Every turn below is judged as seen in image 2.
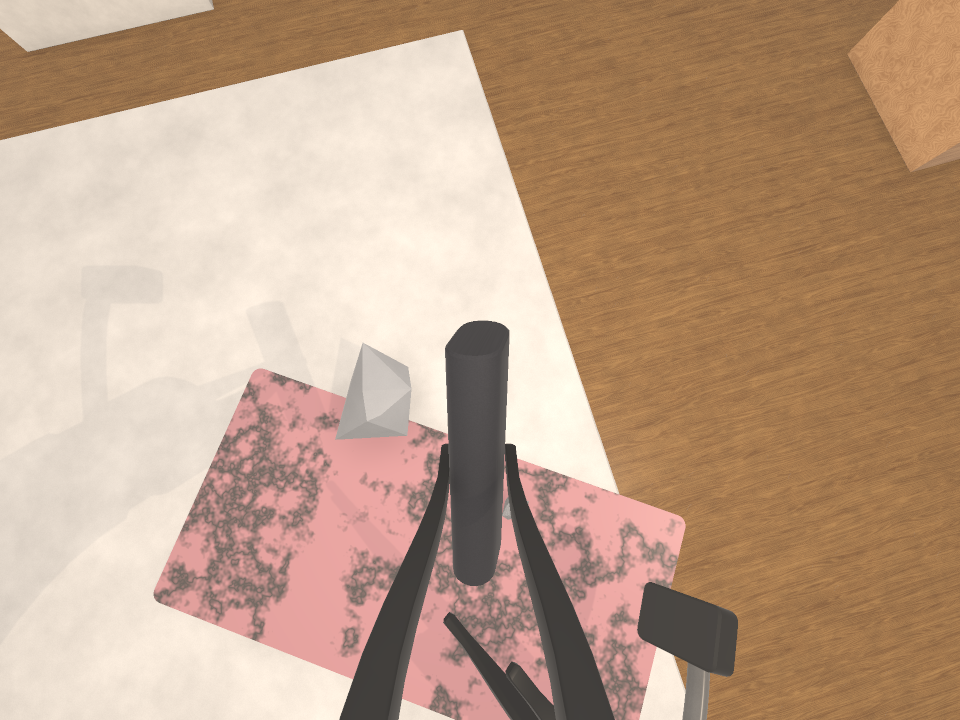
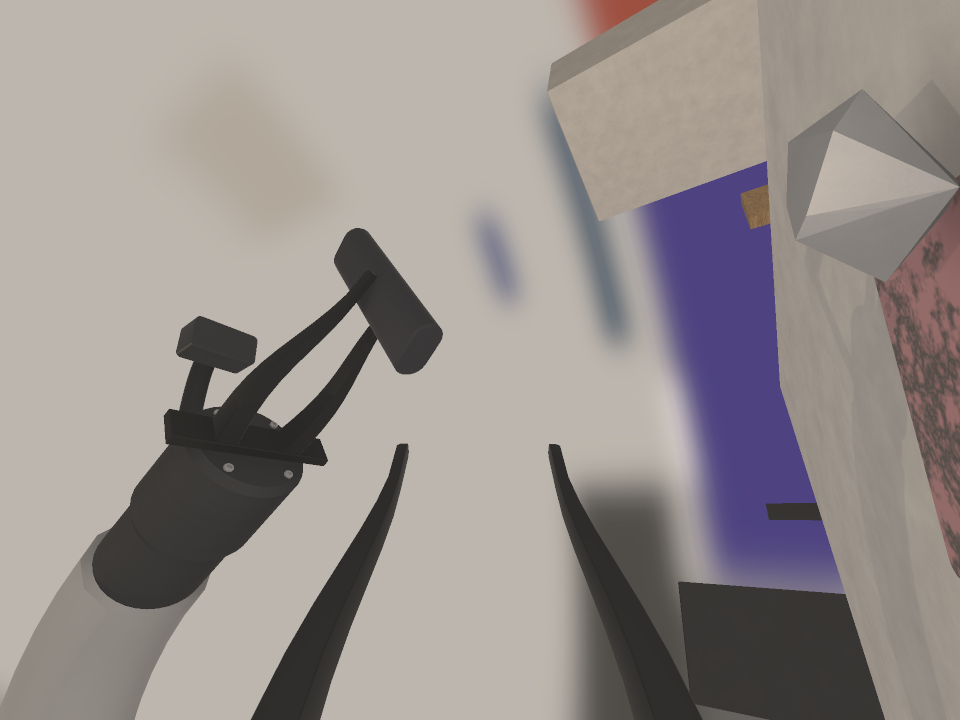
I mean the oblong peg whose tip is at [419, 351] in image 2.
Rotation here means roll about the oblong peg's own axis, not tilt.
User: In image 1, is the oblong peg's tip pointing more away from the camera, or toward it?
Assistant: away
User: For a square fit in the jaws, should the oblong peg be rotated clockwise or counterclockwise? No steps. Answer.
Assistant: clockwise
